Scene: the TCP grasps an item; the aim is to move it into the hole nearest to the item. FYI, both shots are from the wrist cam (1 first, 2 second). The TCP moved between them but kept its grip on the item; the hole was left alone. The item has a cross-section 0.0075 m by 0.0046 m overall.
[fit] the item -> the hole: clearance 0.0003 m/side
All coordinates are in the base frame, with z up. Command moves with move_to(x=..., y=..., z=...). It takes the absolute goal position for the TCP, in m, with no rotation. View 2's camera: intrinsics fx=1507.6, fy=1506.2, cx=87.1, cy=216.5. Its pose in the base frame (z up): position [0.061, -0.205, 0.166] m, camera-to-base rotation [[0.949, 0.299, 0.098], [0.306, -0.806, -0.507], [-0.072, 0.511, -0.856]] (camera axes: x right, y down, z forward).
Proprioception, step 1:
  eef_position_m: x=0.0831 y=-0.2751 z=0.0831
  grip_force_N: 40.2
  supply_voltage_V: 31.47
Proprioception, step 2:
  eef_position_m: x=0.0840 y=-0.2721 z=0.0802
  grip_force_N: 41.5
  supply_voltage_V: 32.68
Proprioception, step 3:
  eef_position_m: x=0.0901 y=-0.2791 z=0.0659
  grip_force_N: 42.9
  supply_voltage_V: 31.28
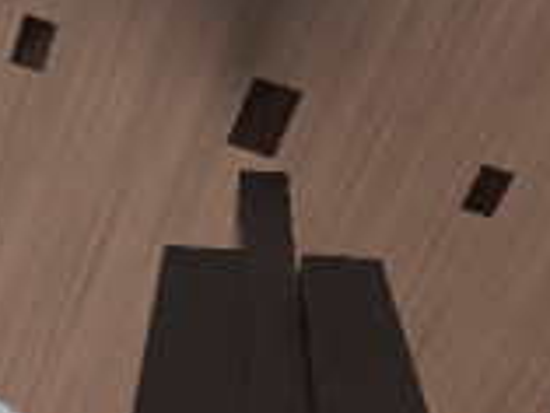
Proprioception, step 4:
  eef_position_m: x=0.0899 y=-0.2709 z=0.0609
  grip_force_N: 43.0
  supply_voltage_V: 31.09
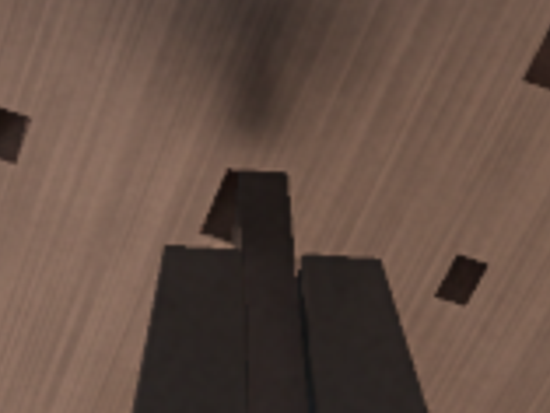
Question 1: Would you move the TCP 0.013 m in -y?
move_to(x=0.0899, y=-0.2839, z=0.0609)

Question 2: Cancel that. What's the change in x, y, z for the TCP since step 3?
x=-0.0002 y=0.0082 z=-0.0050
